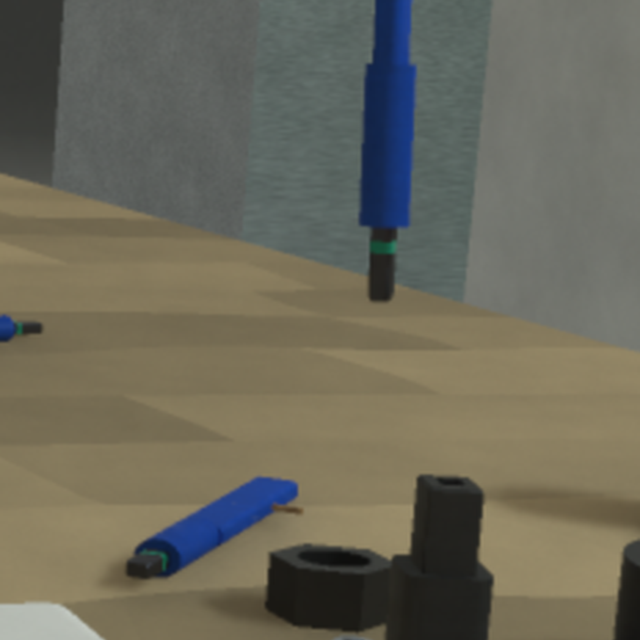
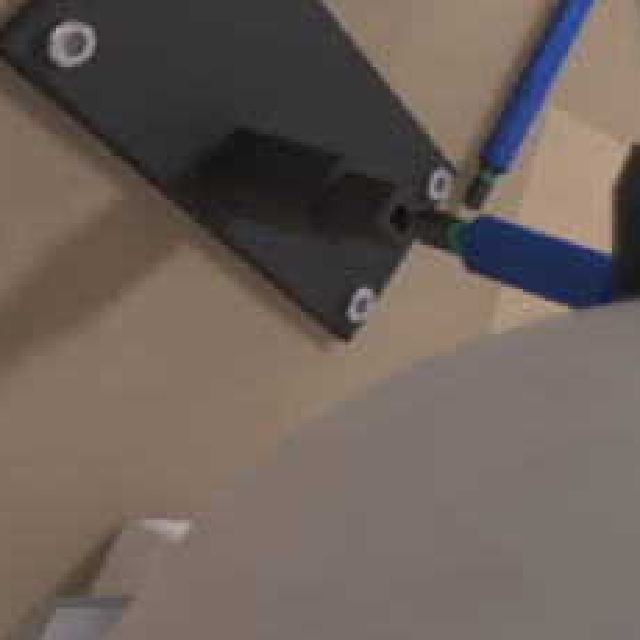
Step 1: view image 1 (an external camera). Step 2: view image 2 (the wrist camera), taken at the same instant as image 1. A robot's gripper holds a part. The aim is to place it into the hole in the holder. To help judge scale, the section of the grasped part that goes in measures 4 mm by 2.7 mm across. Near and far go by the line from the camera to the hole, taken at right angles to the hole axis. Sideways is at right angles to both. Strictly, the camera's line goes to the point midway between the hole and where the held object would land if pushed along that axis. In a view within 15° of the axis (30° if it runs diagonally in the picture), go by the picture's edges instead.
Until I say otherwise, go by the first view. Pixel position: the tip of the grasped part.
[380, 300]
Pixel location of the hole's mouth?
[450, 481]
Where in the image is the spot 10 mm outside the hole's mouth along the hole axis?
[458, 396]
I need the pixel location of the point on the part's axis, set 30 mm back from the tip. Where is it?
[391, 48]
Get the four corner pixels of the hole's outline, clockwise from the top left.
[434, 477], [459, 478], [467, 486], [441, 485]
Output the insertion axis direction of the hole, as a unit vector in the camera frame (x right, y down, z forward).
[-0.09, 0.98, 0.20]
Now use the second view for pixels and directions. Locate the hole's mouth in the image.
[401, 218]
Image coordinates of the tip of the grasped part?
[419, 223]
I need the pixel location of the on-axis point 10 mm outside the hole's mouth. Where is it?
[459, 235]
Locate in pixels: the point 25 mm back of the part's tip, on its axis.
[593, 282]
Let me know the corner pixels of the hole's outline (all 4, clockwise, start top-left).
[400, 201], [414, 217], [402, 235], [388, 220]
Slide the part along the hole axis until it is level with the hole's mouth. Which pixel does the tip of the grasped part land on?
[303, 189]
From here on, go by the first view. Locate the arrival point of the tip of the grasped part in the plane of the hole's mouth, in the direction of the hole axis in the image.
[367, 448]
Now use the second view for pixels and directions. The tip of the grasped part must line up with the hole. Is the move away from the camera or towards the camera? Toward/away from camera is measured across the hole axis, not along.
away
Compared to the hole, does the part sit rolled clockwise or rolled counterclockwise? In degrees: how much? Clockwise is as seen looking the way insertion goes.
Unclear from this view: probably between 36.0° clockwise and 2.0° clockwise. I'd look again from closer, or from another side.
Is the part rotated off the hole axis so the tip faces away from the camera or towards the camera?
away
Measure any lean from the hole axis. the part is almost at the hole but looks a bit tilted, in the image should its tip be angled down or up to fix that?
its tip should be angled down.
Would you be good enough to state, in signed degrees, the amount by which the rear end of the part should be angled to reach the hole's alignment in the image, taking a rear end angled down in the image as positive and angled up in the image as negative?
-2.0°
